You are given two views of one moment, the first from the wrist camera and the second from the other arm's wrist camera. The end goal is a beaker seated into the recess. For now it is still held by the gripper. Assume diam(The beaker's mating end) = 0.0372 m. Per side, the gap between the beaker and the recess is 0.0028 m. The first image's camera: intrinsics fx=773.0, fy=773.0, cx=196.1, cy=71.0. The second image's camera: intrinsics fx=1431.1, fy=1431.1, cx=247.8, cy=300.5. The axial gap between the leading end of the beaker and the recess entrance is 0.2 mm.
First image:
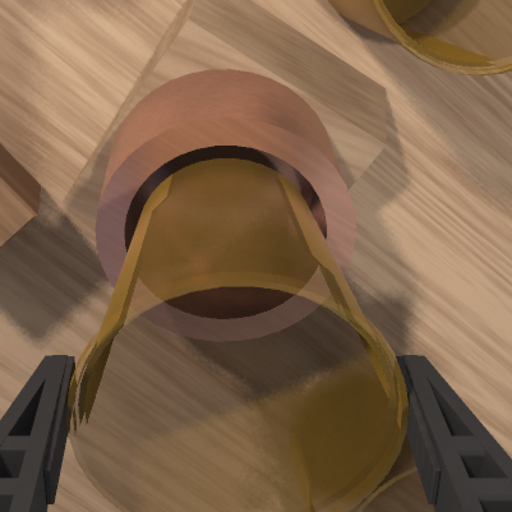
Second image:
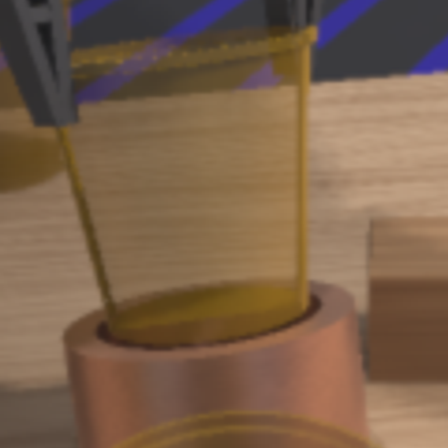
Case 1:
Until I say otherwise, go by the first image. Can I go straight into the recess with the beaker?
Yes. It's lined up and straight, so push it straight in.
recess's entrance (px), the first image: (225, 236)
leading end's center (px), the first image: (225, 236)
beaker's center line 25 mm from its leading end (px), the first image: (230, 313)
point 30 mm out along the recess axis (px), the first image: (231, 331)
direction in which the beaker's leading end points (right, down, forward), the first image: [0.00, -0.36, 0.93]
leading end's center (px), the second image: (208, 315)
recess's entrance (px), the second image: (208, 315)
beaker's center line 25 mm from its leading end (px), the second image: (191, 183)
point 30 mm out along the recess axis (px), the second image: (187, 157)
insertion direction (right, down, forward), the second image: [0.12, 0.96, 0.24]
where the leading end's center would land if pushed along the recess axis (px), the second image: (208, 315)
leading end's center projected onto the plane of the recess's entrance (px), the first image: (225, 236)
